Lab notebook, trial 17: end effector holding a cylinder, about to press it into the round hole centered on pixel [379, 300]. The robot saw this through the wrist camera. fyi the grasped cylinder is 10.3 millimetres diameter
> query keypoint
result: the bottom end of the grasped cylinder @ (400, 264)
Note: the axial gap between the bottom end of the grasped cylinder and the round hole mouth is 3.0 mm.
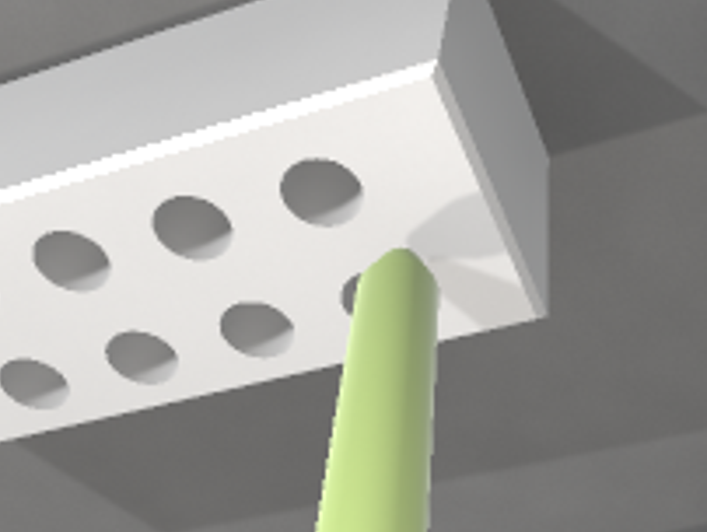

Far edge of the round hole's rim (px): (374, 328)
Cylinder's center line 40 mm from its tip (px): (376, 497)
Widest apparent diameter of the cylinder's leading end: 41 px
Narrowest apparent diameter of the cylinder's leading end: 34 px
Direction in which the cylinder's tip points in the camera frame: [0.00, -0.49, 0.87]
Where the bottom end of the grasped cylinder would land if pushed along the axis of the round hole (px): (403, 250)
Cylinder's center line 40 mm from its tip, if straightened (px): (352, 522)
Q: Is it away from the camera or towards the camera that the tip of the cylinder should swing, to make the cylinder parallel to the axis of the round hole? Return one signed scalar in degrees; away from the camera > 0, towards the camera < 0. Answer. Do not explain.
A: -6.0
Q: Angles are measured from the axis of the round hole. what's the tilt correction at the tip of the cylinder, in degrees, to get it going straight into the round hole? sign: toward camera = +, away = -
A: +6.0°
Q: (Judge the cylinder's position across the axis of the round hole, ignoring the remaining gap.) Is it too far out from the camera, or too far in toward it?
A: Too far in toward the camera, 9.5 mm.
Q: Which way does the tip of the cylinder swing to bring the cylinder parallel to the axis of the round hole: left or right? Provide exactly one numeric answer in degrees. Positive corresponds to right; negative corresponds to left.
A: 2.5
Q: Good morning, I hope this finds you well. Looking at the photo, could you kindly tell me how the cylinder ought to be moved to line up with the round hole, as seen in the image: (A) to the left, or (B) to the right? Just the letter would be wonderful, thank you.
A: A
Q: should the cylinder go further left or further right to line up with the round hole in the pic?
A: further left
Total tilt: 6.4 degrees
